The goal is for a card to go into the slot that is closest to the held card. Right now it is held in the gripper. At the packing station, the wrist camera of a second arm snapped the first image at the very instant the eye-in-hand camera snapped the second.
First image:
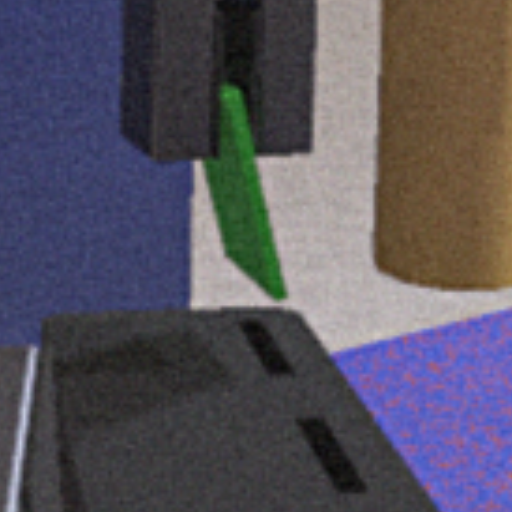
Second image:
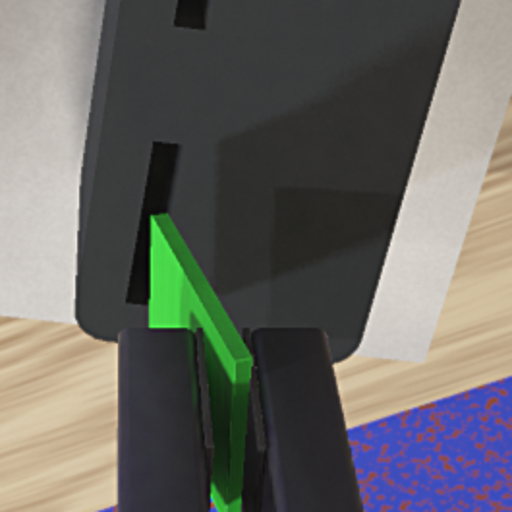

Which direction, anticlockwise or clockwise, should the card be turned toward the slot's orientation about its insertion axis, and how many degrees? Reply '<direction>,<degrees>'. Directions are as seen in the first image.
clockwise,7.7
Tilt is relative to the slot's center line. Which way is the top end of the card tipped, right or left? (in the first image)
It's tipped left.
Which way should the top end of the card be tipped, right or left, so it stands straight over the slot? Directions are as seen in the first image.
It should be tipped right.
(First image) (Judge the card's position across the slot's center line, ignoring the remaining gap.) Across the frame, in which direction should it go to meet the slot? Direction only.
right
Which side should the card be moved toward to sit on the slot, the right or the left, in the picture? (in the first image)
right
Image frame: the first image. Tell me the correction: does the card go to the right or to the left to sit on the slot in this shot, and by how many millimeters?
To the right, 1.7 millimeters
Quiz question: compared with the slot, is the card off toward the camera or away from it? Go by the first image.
Away from it
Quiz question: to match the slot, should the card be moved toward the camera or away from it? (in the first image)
Toward it
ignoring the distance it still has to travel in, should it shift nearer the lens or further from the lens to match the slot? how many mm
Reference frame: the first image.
nearer the lens, 3.8 mm
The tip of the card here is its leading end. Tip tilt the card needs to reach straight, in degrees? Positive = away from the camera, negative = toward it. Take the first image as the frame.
-5.8°
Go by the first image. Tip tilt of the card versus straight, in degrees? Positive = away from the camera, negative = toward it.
+5.8°
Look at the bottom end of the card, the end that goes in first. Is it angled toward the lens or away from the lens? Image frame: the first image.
away
